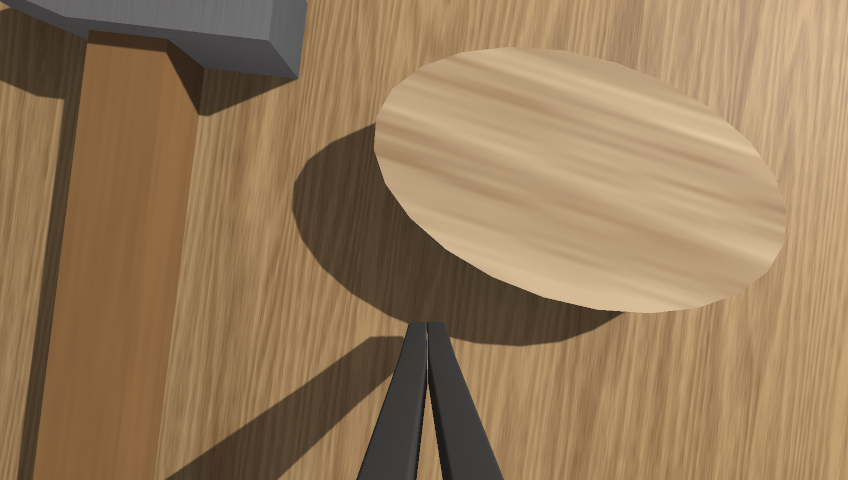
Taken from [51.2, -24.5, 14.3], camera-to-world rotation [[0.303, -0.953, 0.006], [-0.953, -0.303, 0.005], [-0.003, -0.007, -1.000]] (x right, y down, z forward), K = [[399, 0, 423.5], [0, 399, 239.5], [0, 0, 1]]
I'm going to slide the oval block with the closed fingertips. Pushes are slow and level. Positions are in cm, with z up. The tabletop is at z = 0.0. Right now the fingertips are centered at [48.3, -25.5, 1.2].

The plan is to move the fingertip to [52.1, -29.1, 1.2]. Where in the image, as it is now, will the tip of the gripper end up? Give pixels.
[567, 257]

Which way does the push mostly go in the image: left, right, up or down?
right

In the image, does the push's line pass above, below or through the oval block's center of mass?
Below it

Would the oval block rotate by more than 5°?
Yes
